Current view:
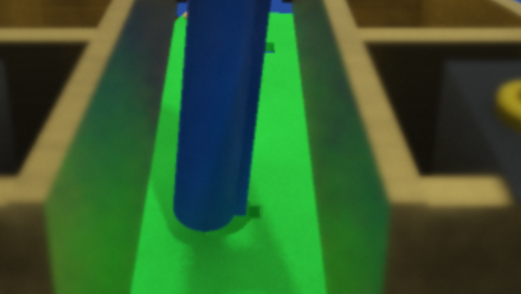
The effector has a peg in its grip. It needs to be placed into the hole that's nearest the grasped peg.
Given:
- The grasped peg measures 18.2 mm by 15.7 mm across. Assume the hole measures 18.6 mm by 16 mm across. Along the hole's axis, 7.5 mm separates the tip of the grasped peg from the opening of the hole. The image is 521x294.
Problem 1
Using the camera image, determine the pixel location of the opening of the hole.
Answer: [220, 210]
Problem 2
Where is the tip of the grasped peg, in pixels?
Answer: [204, 207]
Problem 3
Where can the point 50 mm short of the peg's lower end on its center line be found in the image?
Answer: [220, 31]
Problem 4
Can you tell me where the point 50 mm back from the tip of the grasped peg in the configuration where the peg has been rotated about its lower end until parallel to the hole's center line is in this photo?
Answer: [204, 30]
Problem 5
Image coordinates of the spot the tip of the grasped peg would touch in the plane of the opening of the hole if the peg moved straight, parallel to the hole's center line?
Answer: [204, 230]
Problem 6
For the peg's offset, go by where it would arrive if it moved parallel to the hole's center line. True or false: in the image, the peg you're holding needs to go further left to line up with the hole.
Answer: False
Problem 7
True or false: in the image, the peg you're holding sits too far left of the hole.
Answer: True
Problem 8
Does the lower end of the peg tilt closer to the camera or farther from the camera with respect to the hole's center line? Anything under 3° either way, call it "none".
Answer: none
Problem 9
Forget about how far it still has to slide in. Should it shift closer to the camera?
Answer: No
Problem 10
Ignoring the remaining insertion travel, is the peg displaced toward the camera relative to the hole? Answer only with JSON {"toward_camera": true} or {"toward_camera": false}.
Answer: {"toward_camera": true}
